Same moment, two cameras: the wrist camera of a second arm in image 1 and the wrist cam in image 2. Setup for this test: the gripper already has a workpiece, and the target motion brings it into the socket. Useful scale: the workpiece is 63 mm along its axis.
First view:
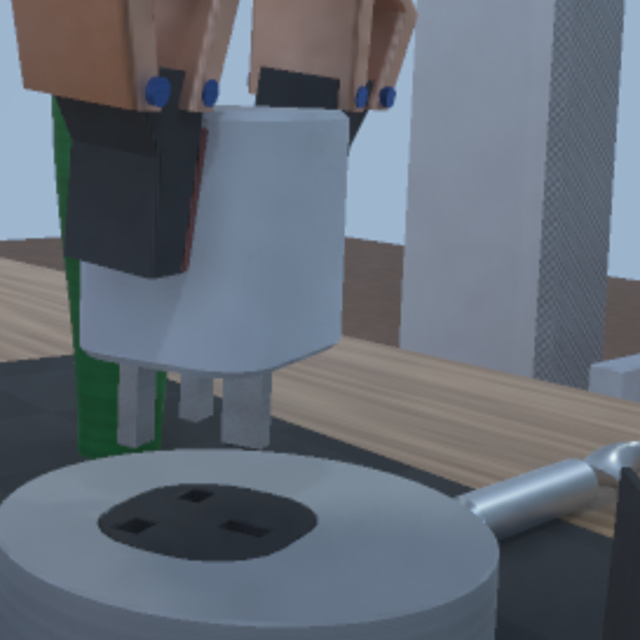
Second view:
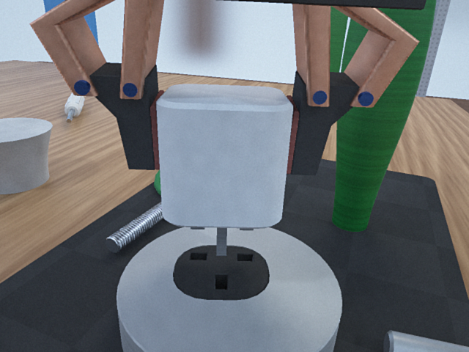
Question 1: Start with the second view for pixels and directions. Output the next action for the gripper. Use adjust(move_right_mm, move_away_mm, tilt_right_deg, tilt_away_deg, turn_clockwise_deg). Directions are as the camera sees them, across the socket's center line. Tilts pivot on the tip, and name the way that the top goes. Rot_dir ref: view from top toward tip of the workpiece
adjust(0.3, -0.2, 0, 0, 0)

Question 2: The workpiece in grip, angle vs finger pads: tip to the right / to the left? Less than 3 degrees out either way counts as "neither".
neither
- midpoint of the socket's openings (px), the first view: [208, 519]
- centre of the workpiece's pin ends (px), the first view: [210, 439]
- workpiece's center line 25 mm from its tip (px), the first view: [214, 308]
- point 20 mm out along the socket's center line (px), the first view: [212, 415]
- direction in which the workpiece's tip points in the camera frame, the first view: [-0.03, 1.00, 0.09]
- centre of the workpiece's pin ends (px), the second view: [221, 240]
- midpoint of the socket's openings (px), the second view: [221, 269]
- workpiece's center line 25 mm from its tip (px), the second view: [223, 187]
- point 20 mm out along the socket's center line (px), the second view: [222, 231]
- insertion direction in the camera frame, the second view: [-0.04, 0.91, 0.41]
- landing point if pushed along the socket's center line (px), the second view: [220, 269]
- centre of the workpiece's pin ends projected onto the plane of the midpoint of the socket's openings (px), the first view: [206, 519]

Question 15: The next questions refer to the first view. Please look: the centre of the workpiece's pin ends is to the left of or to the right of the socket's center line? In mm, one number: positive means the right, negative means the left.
0

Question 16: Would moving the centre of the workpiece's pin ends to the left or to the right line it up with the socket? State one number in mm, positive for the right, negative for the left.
0
